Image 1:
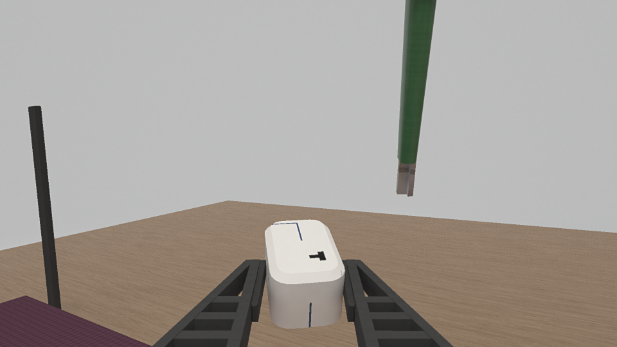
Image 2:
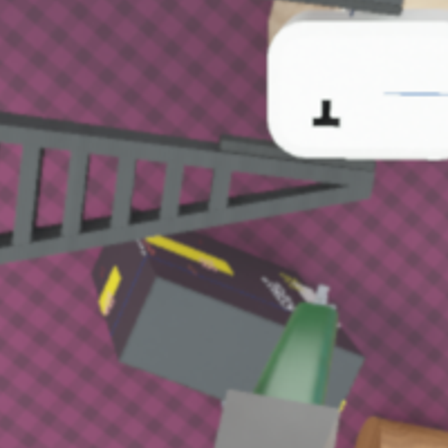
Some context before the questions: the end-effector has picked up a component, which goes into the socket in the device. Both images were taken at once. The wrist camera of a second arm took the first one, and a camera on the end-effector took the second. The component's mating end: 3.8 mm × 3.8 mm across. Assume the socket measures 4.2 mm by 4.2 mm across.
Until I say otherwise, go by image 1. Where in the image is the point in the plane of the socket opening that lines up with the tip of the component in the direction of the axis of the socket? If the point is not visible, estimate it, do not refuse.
x=396, y=249
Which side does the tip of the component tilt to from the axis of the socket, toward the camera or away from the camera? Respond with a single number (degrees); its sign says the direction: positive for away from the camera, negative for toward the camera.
2
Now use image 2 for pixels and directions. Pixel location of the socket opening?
x=326, y=113
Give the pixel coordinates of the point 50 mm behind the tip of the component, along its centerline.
x=279, y=429
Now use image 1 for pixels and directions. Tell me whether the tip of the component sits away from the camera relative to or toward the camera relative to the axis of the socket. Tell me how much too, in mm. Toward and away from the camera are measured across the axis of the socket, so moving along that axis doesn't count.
away, 8 mm
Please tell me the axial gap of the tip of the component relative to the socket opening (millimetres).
17 mm
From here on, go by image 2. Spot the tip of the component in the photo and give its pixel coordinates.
x=321, y=299
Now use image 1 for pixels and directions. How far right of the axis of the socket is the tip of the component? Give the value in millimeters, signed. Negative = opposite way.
21
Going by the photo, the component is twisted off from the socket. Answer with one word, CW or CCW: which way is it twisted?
CW
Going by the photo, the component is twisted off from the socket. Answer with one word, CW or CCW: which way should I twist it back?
CCW
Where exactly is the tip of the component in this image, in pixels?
x=403, y=193
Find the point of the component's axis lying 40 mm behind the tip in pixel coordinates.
x=418, y=30
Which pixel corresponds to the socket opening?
x=317, y=256
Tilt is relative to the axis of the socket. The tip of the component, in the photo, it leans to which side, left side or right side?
right
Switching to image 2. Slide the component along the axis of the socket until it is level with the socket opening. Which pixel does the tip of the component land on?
x=330, y=262
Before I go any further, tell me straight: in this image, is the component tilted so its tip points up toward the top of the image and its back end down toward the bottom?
No
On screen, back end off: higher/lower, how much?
Higher, 3°
